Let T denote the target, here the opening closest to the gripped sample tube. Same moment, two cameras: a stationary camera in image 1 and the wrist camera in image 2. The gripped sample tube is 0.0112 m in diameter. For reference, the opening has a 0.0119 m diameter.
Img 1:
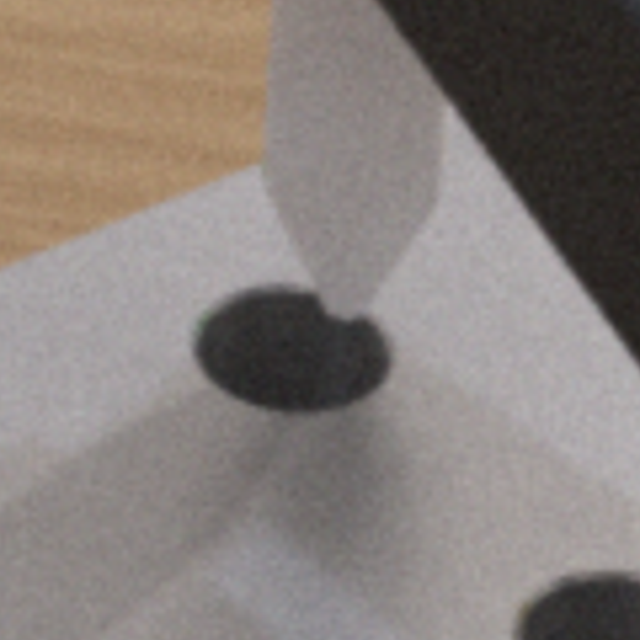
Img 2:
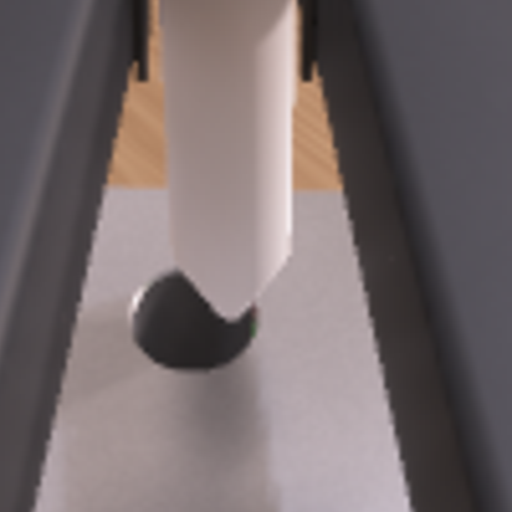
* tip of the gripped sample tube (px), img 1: [345, 304]
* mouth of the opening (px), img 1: [292, 347]
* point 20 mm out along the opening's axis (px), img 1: [310, 93]
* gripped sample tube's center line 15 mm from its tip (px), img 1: [357, 115]
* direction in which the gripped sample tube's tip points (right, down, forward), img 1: [0.03, 0.83, 0.56]
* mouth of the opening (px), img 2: [194, 317]
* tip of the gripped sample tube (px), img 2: [231, 308]
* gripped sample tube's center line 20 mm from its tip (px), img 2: [229, 170]
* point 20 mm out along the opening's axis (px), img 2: [191, 182]
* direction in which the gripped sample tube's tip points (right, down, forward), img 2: [0.01, 0.78, 0.62]
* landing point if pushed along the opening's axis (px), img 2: [231, 321]
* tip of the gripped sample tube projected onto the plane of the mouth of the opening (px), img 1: [343, 331]

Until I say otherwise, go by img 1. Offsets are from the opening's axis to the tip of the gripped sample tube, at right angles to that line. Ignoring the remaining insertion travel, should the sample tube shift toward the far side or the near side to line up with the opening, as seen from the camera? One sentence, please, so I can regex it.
It should shift toward the near side.

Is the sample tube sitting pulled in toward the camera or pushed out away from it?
Pushed out away from the camera, 2.0 mm.

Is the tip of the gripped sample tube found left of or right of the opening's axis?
right

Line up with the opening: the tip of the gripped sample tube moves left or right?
left

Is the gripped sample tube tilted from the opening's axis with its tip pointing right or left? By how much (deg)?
1° right

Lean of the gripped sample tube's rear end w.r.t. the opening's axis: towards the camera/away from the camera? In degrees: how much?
0°
